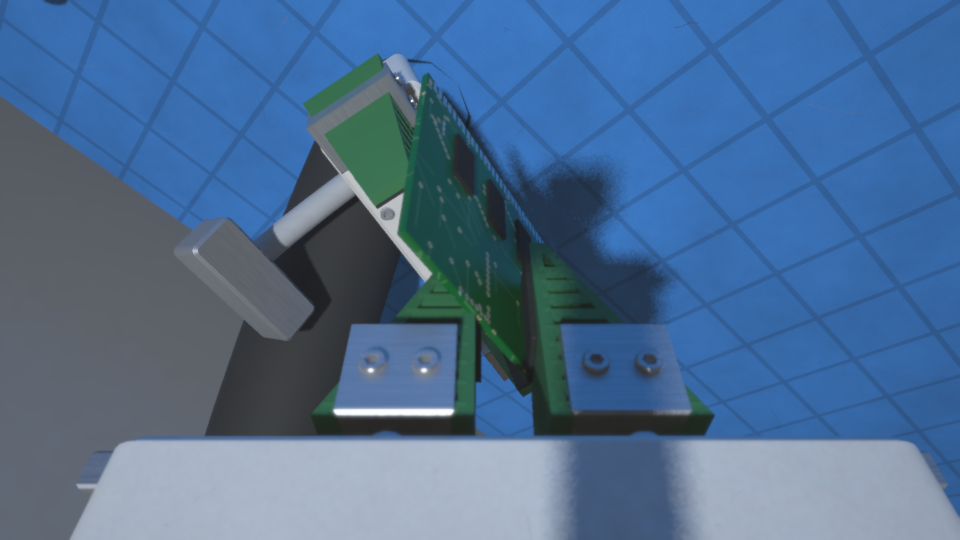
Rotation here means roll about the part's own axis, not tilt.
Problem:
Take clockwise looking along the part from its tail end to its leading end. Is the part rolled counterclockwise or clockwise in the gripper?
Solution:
Counterclockwise
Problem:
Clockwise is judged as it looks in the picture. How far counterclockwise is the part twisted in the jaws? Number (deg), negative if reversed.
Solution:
30.5
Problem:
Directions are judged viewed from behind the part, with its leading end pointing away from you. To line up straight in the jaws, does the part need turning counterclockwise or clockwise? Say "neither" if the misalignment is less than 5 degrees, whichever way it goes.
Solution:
Clockwise
